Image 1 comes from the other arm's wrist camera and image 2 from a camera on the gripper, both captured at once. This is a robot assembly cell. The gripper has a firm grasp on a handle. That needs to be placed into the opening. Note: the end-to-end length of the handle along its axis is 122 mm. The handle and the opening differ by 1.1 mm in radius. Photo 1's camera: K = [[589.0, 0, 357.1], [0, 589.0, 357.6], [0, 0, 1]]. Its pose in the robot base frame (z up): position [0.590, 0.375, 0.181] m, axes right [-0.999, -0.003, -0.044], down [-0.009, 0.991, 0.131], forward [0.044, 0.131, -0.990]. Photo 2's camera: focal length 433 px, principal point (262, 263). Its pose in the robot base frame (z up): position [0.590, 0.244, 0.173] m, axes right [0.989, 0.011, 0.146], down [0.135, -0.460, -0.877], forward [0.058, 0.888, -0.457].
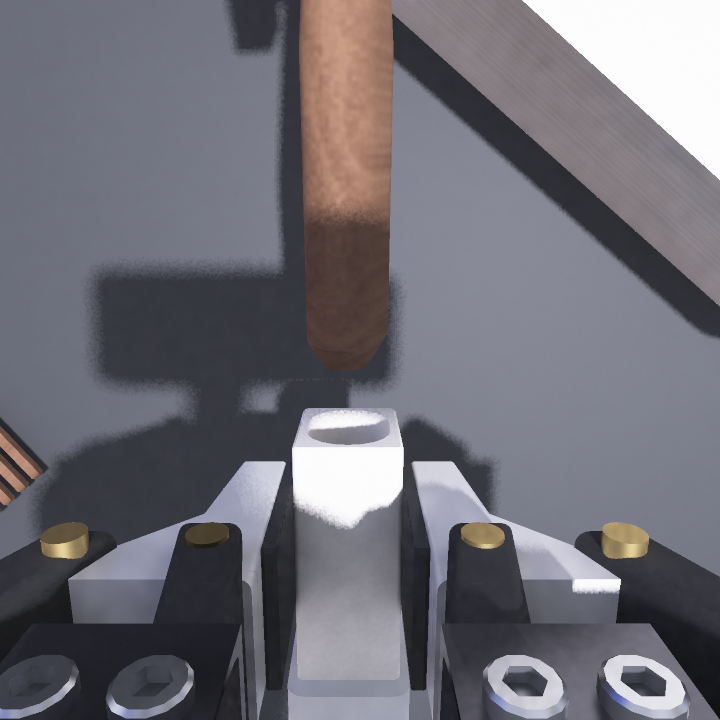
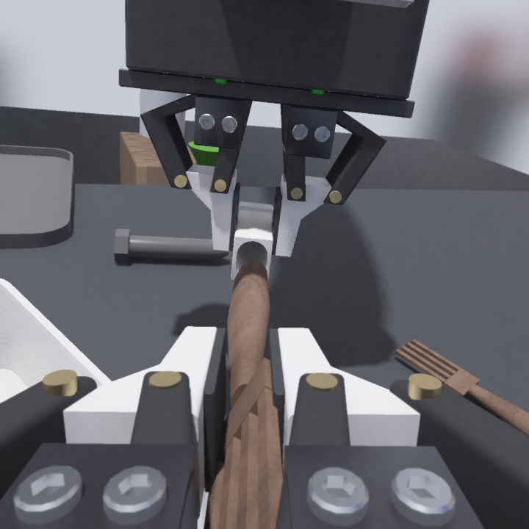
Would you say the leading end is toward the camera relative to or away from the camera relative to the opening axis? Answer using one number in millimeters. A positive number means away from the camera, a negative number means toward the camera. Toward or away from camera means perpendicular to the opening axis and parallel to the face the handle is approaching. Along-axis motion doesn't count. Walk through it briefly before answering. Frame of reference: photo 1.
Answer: Photo 1: leading end at (348, 360), opening at (348, 425)
Photo 2: leading end at (250, 275), opening at (251, 260)
Let g be the gap along the axis, d the offset away from photo 1's camera, and s the offset to the right in photo 1
s ≈ 0.0 mm
In photo 1 it looks 9.8 mm out along the axis: 0.95 g + 0.32 d = 9.8
In photo 2 it looks 5.7 mm out along the axis: 0.39 g + 0.92 d - 0.02 s = 5.7
Solving: g = 9.6 mm, d = 2.1 mm
Answer: 2.1

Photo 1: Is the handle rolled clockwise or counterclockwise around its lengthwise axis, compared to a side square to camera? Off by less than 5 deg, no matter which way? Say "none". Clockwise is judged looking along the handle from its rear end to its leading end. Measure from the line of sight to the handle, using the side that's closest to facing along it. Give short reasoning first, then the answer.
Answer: Across its leading end, its midline runs from (330, 357) to (366, 363)
Square to the camera, that would run from (328, 360) to (368, 360)
So it's rolled about 25° clockwise
Answer: clockwise

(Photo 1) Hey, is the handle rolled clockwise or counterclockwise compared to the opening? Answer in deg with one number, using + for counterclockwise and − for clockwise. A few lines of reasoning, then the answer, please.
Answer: Across its leading end, its midline runs from (330, 357) to (366, 363)
Matched to the opening, that would run from (328, 360) to (368, 360)
So it's rolled about 24° clockwise
Answer: -24

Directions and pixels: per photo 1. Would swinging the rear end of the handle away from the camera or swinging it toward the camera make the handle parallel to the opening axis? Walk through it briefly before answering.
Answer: If it were straight, the handle would be seen about 78° from end-on
It's seen about 69° from end-on
Its rear end leans 78 - 69 = 9° toward the camera, so its leading end points away from the camera
Answer: away

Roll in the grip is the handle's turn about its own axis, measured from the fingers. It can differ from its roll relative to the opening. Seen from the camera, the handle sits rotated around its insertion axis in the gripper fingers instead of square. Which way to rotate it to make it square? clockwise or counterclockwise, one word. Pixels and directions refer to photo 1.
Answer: counterclockwise

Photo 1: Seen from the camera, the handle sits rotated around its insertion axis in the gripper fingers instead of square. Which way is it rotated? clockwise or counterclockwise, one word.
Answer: clockwise

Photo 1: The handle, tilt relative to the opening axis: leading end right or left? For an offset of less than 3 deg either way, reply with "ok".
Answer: ok
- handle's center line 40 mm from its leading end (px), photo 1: (347, 67)
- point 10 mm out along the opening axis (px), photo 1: (348, 361)
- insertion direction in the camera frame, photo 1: [0.00, 0.98, 0.21]
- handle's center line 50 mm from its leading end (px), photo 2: (248, 327)
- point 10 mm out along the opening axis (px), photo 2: (251, 270)
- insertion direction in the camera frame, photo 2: [0.00, -0.39, 0.92]
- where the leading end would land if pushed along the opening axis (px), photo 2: (251, 265)
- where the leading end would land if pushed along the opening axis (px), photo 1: (348, 421)

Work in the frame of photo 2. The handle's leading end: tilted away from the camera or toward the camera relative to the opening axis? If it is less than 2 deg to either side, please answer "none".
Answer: away
